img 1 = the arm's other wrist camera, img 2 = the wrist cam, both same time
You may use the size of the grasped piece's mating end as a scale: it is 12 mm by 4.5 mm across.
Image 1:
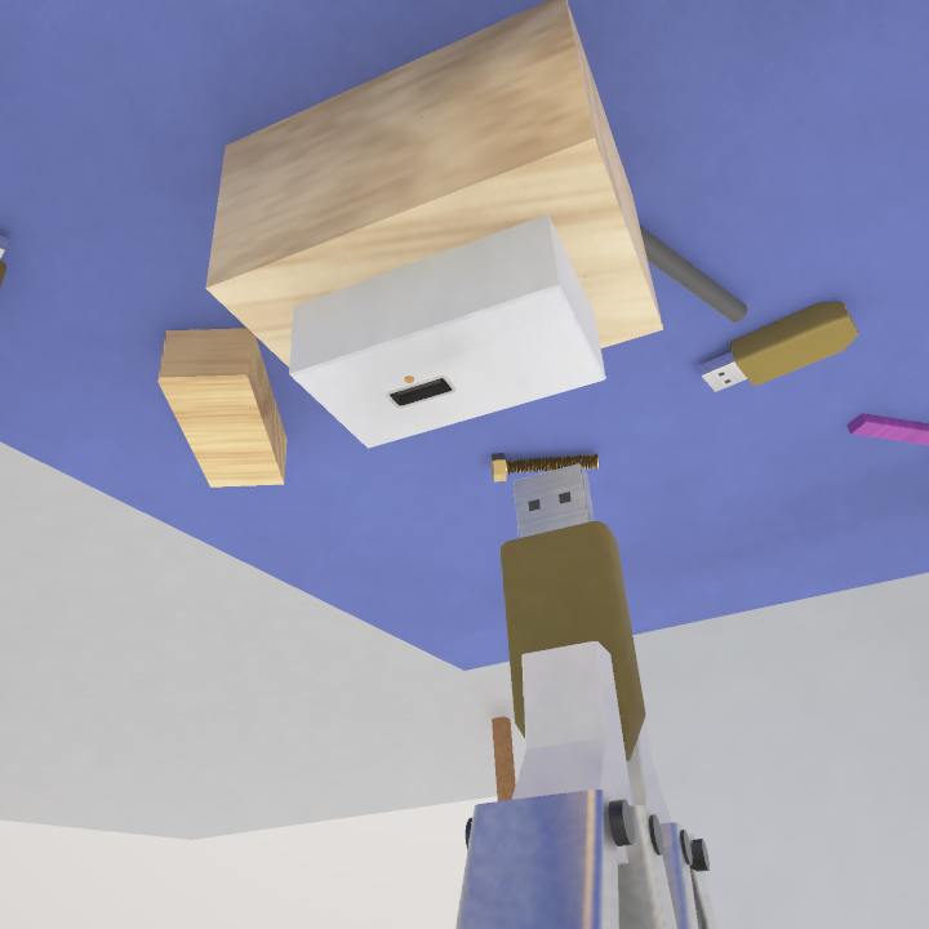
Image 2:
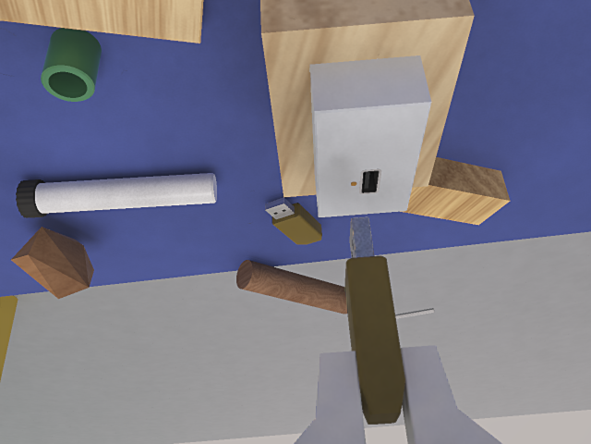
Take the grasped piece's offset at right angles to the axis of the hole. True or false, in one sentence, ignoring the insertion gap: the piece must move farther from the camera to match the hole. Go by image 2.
True, it must move farther from the camera.
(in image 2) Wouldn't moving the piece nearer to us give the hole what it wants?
No
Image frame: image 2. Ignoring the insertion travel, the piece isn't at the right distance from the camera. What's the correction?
Move it farther from the camera.
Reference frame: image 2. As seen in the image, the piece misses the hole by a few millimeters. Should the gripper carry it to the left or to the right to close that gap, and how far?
To the right, 5.0 mm
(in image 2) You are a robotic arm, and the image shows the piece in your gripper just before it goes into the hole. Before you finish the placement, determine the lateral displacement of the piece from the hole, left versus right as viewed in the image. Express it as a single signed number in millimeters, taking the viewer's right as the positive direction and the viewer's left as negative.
-5.0 mm
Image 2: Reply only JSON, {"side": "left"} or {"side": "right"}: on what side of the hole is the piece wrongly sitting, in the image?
{"side": "left"}
